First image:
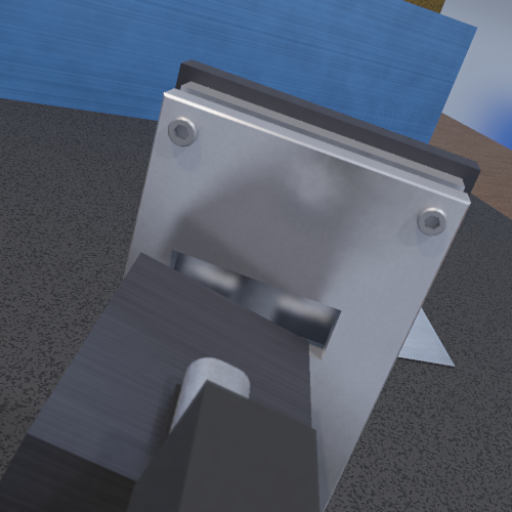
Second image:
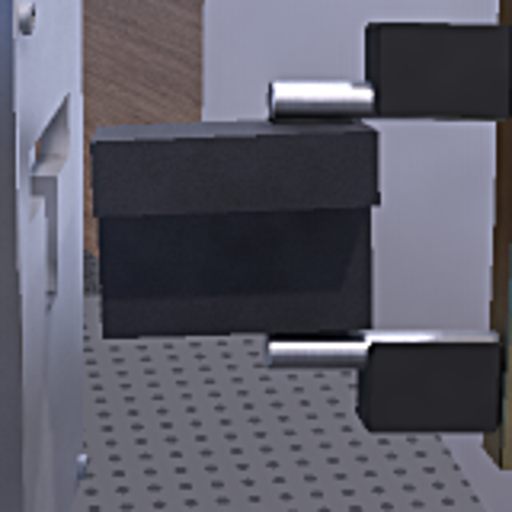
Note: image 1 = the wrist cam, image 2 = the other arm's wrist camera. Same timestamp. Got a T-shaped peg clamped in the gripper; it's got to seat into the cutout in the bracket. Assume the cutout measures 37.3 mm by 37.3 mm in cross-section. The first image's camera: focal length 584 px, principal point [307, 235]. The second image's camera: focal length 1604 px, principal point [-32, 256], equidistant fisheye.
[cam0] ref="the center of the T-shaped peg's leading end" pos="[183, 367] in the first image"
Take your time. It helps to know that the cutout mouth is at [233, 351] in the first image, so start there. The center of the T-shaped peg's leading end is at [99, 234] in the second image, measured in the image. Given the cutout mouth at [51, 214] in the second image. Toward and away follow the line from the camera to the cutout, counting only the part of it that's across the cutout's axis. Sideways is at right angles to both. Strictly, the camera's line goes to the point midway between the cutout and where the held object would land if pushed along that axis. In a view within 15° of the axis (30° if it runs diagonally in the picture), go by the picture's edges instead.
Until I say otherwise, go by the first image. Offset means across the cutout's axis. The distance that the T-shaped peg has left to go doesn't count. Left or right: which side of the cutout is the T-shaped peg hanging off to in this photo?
left
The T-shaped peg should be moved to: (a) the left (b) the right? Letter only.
b
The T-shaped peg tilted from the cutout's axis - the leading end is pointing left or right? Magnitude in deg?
8° left
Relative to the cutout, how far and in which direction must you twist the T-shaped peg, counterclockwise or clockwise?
Twist it 14° counterclockwise.
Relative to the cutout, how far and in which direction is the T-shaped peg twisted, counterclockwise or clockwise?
It's twisted 14° clockwise.
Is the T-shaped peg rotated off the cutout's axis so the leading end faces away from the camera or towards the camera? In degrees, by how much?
4° away
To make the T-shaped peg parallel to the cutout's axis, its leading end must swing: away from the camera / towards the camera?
Towards
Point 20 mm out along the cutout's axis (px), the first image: [206, 410]
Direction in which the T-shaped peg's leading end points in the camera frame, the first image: [-0.01, -0.37, 0.93]
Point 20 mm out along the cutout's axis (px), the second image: [156, 220]
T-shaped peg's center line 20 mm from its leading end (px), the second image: [208, 230]
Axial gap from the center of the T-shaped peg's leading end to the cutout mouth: 10.5 mm
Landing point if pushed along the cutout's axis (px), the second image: [43, 230]
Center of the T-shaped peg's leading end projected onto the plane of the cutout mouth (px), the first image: [198, 339]
